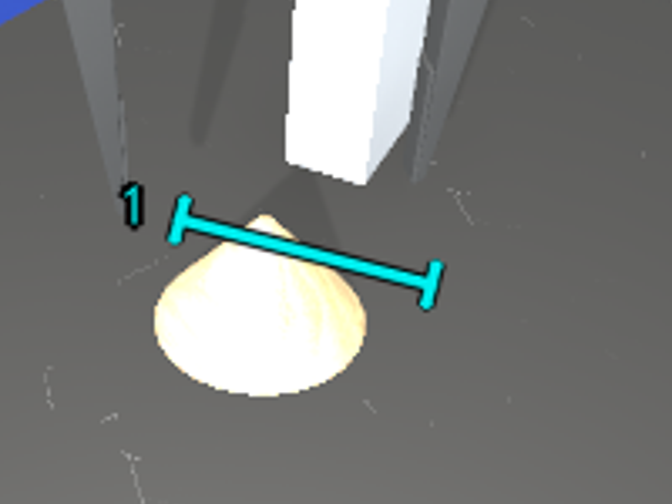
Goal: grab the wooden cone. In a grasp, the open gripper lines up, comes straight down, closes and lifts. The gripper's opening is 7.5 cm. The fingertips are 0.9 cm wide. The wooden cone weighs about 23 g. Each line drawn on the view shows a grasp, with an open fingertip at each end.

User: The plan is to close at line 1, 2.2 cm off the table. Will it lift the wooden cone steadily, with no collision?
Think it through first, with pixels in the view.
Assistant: Open fingertips: (179, 219) and (431, 284)
Way in: clear.
The fingers overlap it by 1.2 cm from their tips.
They meet a corner or a slope.
That's too steep for friction to hold.
Answer: No
